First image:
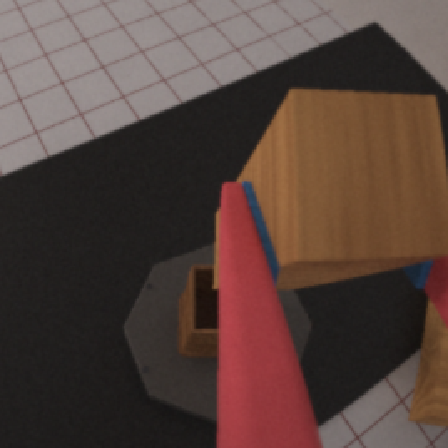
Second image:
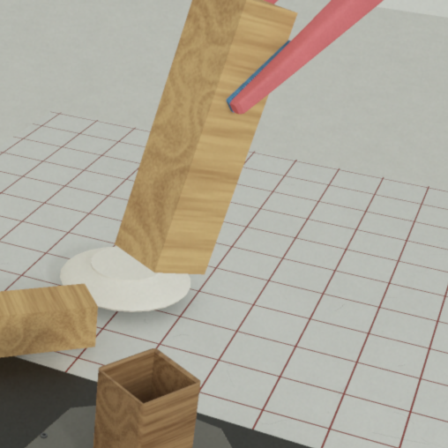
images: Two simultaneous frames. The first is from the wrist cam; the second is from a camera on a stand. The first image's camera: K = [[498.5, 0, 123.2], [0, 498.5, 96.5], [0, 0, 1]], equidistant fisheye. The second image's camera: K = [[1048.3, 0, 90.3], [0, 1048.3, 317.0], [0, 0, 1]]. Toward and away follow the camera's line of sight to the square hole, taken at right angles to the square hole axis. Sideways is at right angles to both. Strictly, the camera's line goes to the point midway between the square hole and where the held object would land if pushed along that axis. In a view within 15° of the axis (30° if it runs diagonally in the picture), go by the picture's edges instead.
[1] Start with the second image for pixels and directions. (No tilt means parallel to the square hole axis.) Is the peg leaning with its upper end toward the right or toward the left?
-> Its upper end is leaning toward the right.

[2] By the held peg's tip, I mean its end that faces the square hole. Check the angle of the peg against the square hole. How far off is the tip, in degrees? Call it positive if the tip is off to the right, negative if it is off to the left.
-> -13°

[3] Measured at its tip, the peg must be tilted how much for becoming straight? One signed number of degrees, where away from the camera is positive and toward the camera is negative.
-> +10°
